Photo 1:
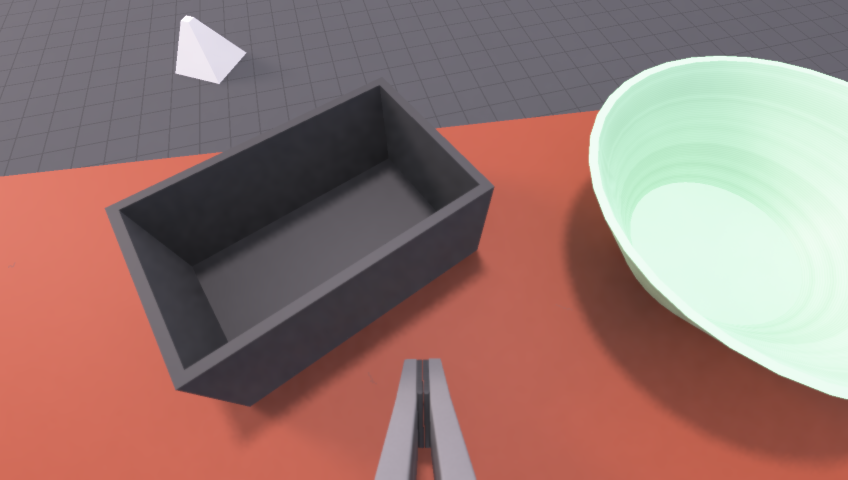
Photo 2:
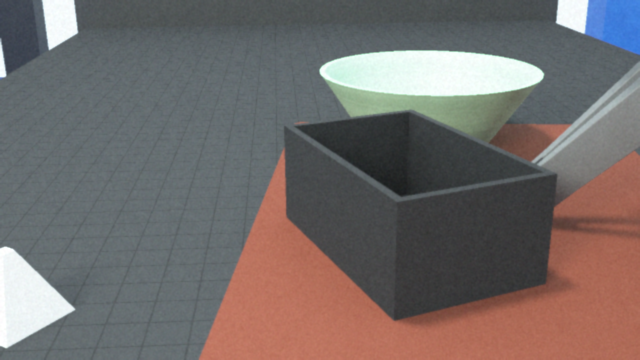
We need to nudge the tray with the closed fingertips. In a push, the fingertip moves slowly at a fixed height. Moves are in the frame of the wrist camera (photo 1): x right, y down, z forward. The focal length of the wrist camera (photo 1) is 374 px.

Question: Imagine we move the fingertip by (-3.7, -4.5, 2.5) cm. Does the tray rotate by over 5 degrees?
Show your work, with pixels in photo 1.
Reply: The push goes from (423, 384) to (342, 263).
In photo 1, it goes mostly up.
The center of mass is at (323, 238). Projected to the push's height, it's at (326, 244).
The push's line passes through the center of mass.
Pushing up, through the center of mass, slides it with almost no turn.
Answer: No

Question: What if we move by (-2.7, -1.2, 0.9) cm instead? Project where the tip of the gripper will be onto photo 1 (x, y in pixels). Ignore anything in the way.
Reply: (357, 346)

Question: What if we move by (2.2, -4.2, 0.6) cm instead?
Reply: (476, 274)

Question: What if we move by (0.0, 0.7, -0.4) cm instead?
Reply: (423, 407)

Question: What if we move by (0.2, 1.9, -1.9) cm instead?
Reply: (427, 462)
